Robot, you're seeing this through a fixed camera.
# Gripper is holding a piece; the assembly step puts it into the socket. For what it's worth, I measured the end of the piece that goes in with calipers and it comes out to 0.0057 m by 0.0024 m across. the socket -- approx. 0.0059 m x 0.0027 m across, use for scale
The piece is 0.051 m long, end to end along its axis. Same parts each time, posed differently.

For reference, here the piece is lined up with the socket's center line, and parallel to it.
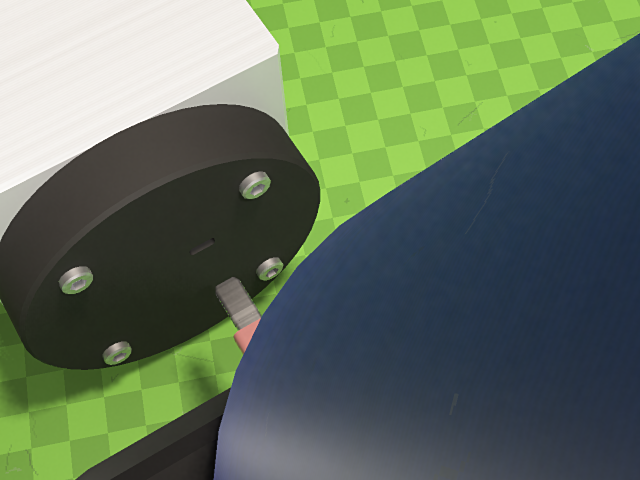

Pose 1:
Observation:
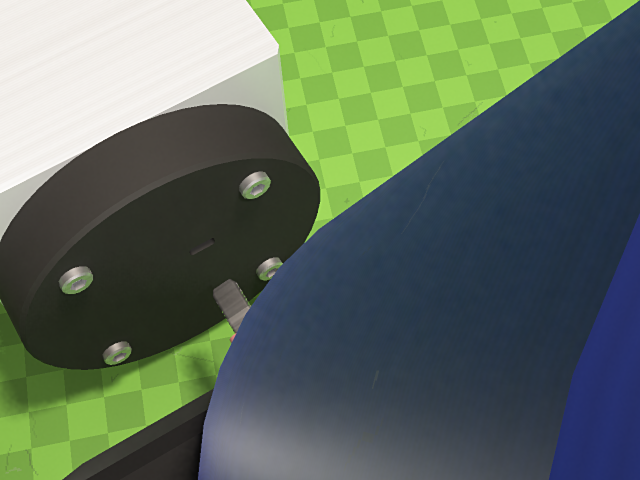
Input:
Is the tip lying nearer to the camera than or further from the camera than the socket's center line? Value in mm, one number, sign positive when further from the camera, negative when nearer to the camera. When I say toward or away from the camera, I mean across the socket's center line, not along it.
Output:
+4.1
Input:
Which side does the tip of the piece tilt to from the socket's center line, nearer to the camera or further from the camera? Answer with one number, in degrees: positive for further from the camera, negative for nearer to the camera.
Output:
0.0
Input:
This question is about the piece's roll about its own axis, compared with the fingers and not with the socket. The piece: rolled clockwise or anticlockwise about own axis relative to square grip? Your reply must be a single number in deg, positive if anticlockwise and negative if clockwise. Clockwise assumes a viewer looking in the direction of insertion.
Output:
+14.1
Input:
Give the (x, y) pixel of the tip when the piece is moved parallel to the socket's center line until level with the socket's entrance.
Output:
(204, 256)
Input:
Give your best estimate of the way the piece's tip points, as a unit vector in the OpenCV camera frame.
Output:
[-0.51, -0.76, 0.41]

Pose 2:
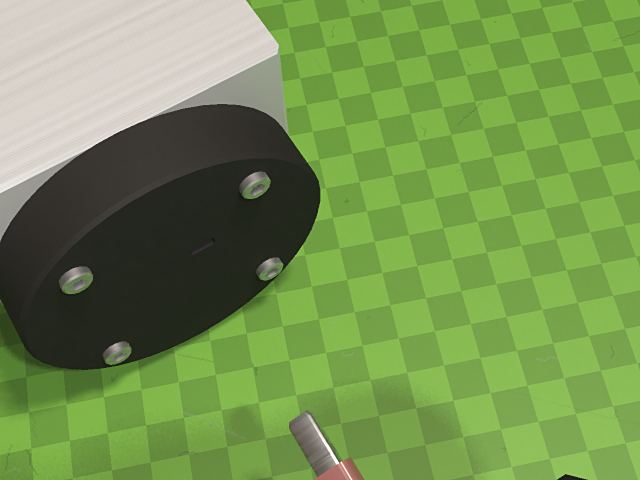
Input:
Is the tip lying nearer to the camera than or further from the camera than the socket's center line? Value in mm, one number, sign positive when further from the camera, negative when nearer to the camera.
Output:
-1.0
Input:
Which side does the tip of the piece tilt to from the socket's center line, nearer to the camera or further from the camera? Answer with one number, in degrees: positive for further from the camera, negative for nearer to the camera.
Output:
-9.7
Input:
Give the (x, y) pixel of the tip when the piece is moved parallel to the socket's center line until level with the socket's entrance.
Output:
(195, 248)
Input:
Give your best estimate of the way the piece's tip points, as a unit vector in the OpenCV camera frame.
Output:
[-0.52, -0.82, 0.25]

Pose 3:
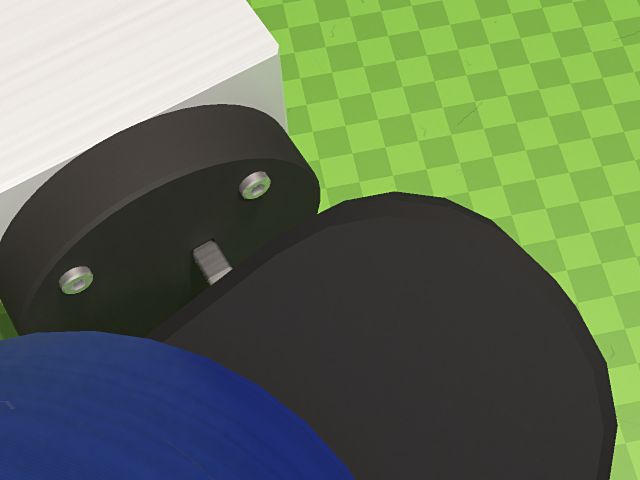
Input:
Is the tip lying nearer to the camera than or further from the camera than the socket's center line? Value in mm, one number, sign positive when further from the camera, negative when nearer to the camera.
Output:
0.0
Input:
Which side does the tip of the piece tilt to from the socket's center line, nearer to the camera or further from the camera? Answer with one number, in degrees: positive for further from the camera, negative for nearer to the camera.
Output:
0.0
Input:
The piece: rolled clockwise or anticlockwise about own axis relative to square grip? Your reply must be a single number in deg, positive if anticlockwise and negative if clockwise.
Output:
-21.1
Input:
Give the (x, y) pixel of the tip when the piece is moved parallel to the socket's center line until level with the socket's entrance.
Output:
(202, 246)
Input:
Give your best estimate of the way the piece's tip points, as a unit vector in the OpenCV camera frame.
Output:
[-0.52, -0.75, 0.41]

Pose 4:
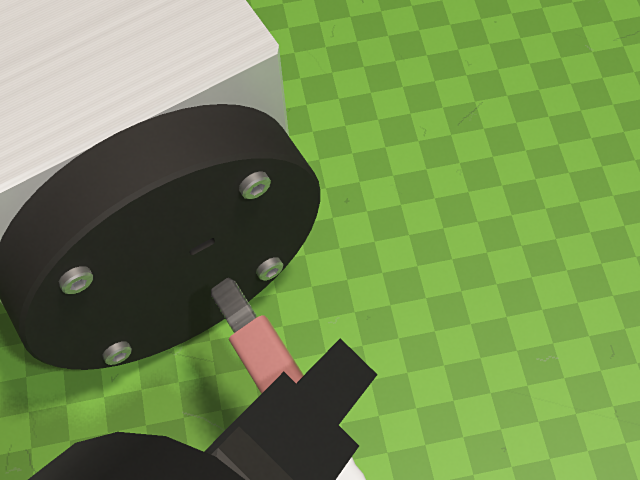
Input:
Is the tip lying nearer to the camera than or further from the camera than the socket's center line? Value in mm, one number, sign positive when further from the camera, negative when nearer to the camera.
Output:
+0.7
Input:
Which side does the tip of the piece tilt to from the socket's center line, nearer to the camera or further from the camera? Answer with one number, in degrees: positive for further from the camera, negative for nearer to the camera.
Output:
0.0
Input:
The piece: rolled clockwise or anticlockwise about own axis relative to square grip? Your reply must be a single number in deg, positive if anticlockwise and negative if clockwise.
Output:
-26.7
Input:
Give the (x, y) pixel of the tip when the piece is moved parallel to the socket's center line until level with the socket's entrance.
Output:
(199, 250)
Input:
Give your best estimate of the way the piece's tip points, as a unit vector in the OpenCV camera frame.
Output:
[-0.52, -0.75, 0.41]

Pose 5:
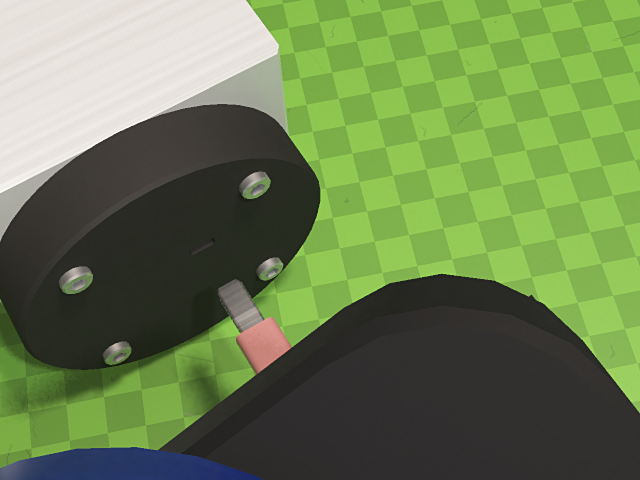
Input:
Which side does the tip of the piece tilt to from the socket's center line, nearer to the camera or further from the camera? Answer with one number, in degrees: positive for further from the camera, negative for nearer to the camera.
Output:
-0.2
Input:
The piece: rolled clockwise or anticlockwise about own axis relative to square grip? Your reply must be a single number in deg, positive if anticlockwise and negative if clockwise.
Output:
-21.8
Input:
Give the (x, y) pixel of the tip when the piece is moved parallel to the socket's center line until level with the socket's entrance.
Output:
(202, 246)
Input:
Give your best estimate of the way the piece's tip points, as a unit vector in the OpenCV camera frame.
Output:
[-0.52, -0.75, 0.41]

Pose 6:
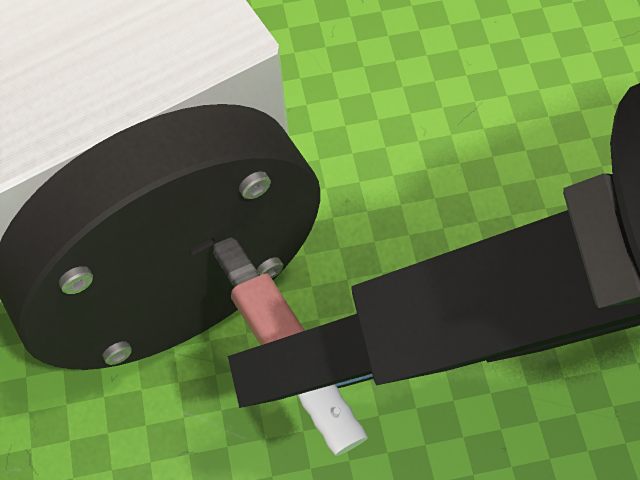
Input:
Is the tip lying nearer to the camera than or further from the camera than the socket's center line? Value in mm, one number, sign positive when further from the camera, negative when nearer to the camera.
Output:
+0.7
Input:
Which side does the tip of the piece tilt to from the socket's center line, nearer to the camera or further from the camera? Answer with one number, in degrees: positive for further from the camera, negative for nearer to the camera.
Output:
0.0
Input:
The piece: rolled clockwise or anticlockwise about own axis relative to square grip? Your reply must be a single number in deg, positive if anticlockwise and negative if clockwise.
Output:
+31.6
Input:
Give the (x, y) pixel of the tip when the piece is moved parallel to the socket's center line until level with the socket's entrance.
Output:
(219, 237)
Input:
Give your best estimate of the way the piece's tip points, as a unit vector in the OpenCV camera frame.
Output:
[-0.52, -0.75, 0.41]

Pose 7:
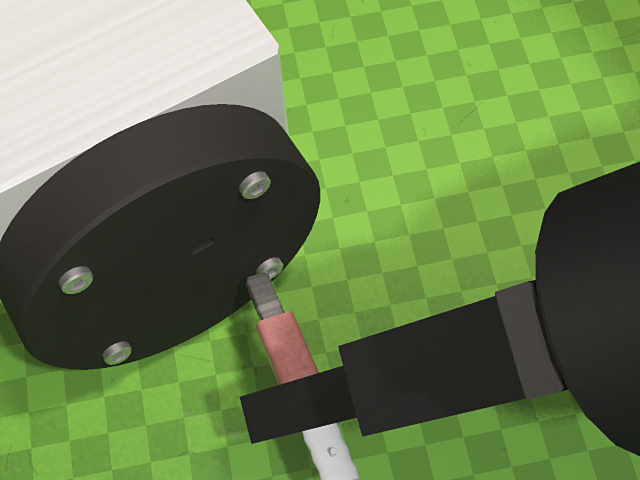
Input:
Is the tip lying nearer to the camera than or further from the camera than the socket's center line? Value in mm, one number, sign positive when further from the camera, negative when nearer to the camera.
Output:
+21.0
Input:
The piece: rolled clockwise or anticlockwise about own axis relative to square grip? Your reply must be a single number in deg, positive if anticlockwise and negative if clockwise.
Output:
+31.3
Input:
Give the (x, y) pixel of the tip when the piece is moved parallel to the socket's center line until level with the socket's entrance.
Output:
(249, 266)
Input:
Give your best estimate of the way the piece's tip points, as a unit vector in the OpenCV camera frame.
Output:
[-0.38, -0.82, 0.42]
